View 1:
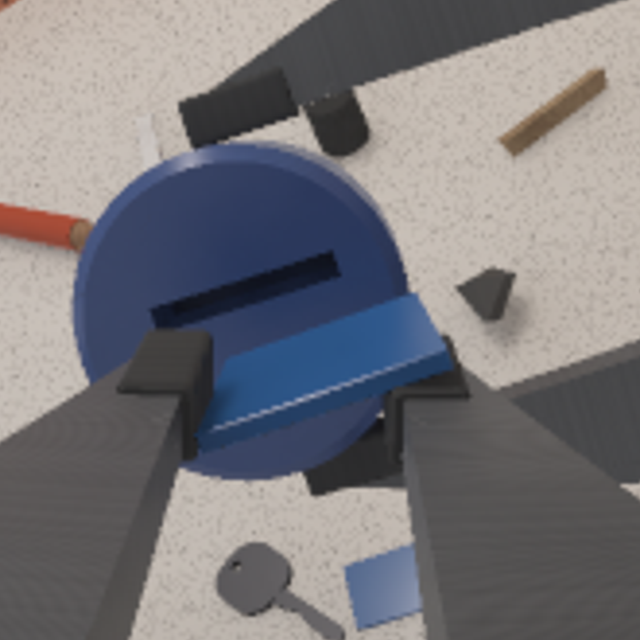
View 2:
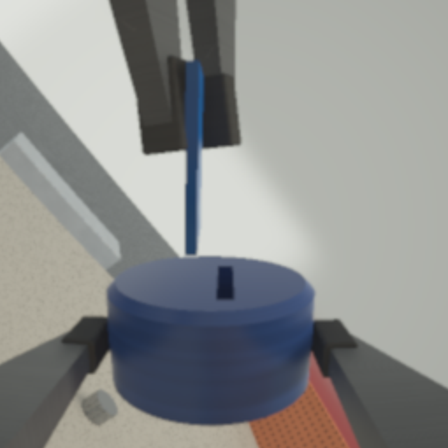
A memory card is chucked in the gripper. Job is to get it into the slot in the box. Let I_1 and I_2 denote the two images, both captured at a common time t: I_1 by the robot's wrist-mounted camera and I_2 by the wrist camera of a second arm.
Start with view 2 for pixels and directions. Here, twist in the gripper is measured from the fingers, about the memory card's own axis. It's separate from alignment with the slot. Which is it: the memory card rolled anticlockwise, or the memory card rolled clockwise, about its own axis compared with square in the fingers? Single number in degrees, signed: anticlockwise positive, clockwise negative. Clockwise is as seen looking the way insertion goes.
20.5

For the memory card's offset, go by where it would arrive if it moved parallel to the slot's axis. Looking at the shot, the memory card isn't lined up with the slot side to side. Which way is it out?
Left

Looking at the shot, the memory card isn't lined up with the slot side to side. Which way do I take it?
Right

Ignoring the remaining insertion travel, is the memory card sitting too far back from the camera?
No.

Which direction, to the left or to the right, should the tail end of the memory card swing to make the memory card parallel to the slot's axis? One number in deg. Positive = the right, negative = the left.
-0.5

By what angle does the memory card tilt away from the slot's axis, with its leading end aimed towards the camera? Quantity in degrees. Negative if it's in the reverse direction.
-1.9

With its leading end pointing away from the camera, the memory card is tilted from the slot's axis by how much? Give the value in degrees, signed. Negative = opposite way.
1.9
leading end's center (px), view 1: [324, 333]
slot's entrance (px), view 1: [244, 293]
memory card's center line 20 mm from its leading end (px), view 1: [323, 372]
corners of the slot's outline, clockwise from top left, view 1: [149, 308], [333, 250], [341, 276], [158, 334]
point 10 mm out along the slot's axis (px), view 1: [235, 307]
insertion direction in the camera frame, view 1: [0.02, -0.04, 1.00]
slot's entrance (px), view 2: [225, 280]
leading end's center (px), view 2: [194, 238]
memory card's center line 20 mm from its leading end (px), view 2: [194, 133]
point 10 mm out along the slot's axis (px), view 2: [225, 235]
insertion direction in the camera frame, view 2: [-0.01, 0.98, 0.18]
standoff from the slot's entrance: 11 mm
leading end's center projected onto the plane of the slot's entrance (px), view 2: [194, 294]
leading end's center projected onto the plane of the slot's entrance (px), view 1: [326, 315]

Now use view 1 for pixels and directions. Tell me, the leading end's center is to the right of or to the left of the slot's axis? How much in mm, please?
11 mm right

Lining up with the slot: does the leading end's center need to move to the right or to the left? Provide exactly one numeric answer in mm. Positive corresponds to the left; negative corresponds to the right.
11
